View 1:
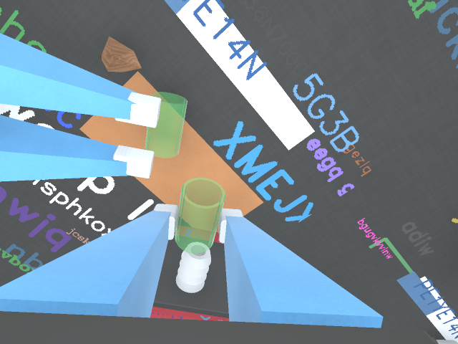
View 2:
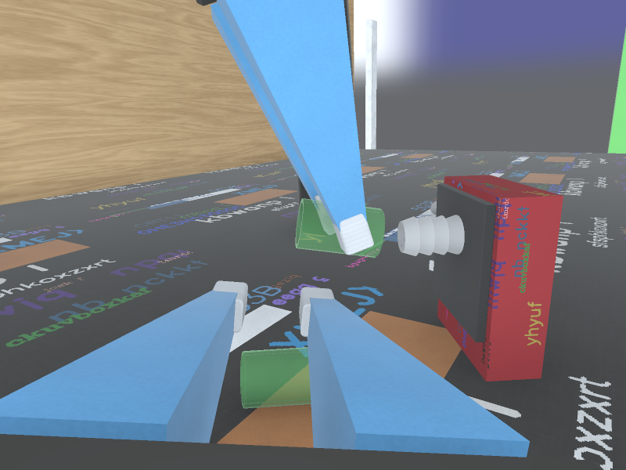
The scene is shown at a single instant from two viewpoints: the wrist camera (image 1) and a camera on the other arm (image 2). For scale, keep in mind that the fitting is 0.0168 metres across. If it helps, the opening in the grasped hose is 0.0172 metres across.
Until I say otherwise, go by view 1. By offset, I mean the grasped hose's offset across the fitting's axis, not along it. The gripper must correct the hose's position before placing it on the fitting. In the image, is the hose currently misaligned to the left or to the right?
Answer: To the left
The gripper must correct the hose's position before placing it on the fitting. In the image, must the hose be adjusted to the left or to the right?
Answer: To the right
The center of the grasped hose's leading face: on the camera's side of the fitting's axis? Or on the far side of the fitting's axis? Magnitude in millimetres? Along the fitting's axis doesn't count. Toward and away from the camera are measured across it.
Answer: Camera's side, 3.6 mm
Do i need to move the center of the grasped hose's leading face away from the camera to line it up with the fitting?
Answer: Yes
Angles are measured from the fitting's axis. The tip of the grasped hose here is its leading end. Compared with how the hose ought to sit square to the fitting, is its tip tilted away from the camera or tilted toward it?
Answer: Away from the camera
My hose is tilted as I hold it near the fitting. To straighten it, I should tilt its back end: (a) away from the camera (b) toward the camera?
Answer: a
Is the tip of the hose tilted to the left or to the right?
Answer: The tip is tilted to the right.
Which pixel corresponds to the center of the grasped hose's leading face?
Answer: (194, 237)
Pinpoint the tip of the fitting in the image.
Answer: (198, 250)
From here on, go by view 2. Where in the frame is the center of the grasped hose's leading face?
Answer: (377, 233)
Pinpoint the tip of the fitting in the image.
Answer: (401, 236)
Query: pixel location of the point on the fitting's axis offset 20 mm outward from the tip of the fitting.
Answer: (354, 238)
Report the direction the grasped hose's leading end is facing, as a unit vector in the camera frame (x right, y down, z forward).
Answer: [0.98, 0.12, 0.13]
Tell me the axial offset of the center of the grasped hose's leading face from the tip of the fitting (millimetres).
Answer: 10.9 mm
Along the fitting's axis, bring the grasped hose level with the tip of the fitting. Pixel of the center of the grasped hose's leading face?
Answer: (403, 232)
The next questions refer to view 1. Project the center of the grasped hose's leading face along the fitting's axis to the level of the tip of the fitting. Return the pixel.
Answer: (190, 253)
